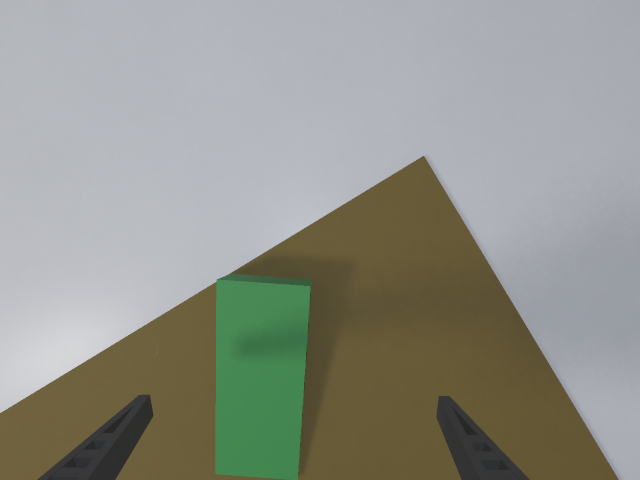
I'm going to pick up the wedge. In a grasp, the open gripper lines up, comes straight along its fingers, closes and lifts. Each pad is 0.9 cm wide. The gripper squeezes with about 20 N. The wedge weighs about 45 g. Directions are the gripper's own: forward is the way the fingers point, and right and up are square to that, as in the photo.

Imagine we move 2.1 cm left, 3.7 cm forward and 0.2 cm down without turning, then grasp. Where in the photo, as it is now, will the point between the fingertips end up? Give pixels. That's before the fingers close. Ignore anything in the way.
(255, 349)

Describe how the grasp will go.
It's held firmly, and lifts cleanly.

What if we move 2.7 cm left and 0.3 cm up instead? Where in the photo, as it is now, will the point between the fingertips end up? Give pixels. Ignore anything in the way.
(218, 398)

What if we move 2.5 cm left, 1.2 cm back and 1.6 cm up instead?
(211, 391)
